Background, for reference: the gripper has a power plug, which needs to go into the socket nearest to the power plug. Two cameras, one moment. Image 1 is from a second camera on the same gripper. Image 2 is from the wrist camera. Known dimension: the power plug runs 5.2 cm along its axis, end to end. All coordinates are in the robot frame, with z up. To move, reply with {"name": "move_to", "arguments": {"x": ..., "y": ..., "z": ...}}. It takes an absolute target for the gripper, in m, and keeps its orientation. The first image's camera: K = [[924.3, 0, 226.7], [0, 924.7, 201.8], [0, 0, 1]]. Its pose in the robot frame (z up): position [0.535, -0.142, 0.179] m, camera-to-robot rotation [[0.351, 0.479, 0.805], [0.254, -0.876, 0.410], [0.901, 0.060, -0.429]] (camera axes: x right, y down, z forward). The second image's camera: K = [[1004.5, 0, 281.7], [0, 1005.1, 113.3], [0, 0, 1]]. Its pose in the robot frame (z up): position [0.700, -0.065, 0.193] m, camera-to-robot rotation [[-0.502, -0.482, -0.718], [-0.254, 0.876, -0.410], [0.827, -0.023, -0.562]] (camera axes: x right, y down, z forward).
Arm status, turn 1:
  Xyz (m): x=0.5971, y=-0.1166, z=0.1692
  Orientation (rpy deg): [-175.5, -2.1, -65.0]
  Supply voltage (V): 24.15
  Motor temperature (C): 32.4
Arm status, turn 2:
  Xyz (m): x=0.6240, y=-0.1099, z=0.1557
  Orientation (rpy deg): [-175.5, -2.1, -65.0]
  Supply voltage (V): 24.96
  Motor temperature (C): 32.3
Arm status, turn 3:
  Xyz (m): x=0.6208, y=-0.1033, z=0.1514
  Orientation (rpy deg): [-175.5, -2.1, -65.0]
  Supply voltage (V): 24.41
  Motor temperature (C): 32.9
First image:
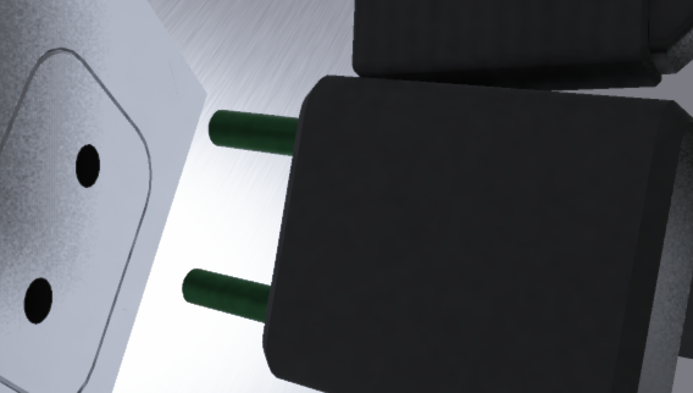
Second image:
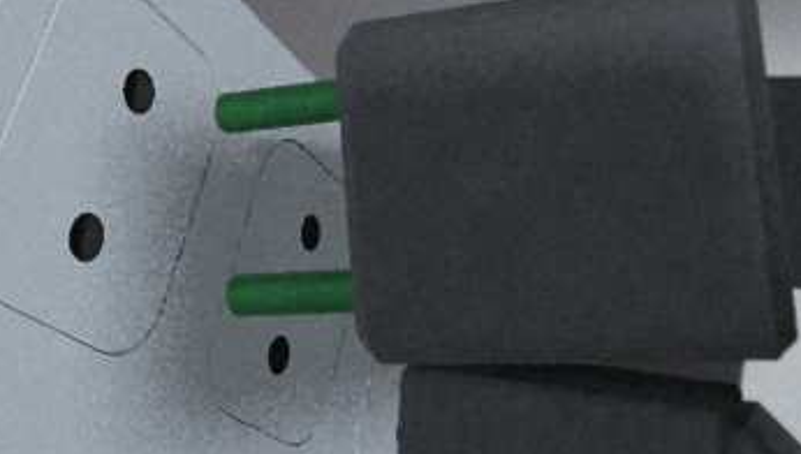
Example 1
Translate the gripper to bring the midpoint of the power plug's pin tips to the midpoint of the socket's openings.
{"name": "move_to", "arguments": {"x": 0.6209, "y": -0.1081, "z": 0.1332}}
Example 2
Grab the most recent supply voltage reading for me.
24.41 V
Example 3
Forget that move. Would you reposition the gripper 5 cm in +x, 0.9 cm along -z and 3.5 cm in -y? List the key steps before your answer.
Now at x=0.6208, y=-0.1033, z=0.1514
Move by x=0.0500, y=-0.0350, z=-0.0090
x: 0.6208 + 0.0500 = 0.6708
y: -0.1033 - 0.0350 = -0.1383
z: 0.1514 - 0.0090 = 0.1424
=> {"name": "move_to", "arguments": {"x": 0.6708, "y": -0.1383, "z": 0.1424}}
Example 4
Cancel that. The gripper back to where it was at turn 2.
{"name": "move_to", "arguments": {"x": 0.6240, "y": -0.1099, "z": 0.1557}}
